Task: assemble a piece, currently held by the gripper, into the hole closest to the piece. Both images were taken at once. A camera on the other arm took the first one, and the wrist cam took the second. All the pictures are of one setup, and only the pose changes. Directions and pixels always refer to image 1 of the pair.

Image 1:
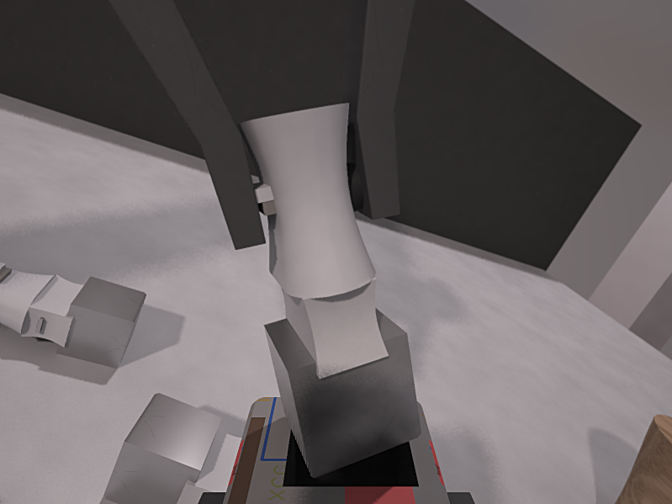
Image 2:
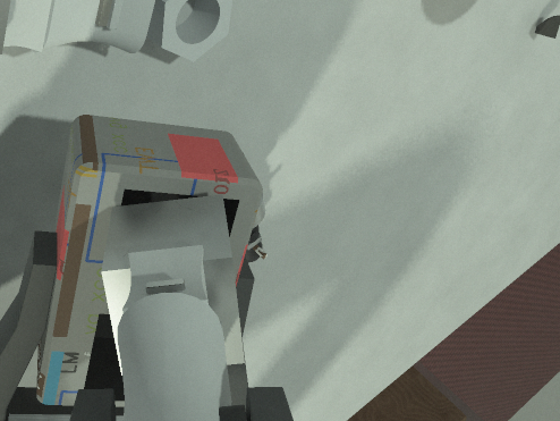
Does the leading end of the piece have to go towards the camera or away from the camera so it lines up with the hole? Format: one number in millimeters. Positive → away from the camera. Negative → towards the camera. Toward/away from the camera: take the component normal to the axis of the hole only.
-2
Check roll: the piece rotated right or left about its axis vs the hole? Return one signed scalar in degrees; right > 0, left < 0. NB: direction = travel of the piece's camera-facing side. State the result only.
19
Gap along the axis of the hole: 3 mm

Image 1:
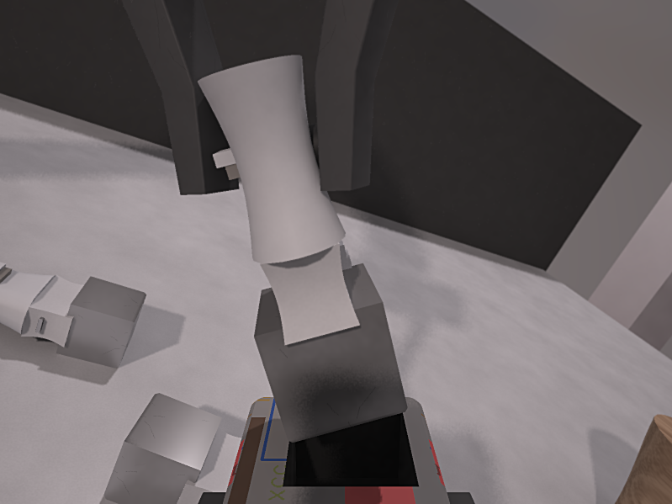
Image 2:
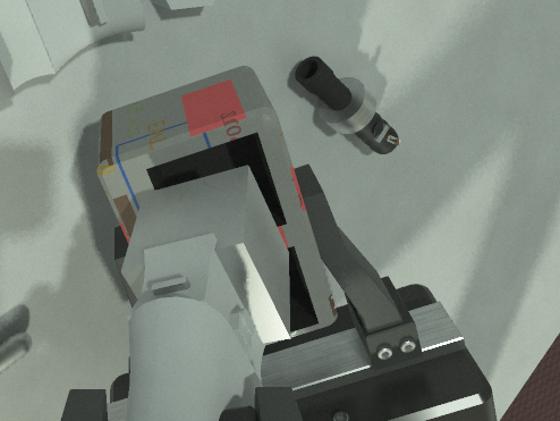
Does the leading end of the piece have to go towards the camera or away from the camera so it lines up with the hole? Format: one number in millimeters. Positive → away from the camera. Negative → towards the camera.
-2
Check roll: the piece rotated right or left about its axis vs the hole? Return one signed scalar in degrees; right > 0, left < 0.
5
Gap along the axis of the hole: 13 mm

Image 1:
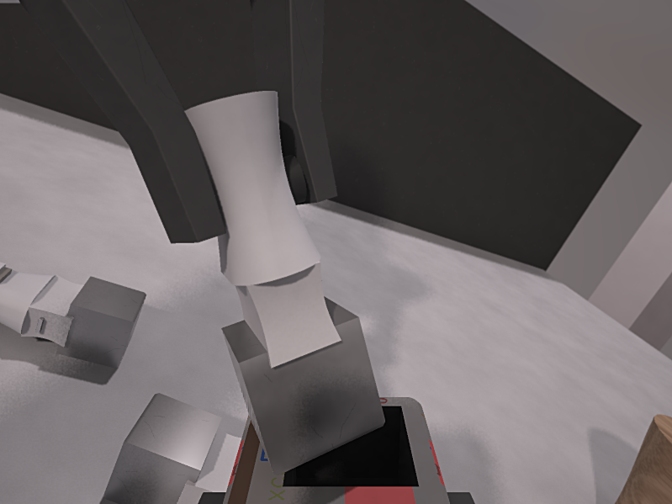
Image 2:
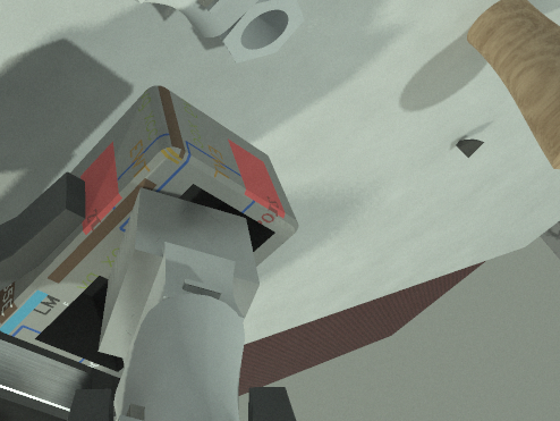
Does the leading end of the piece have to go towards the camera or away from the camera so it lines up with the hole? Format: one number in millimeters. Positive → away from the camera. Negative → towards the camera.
0
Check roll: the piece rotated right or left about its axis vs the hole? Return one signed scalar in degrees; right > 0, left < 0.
22
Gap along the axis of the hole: 5 mm
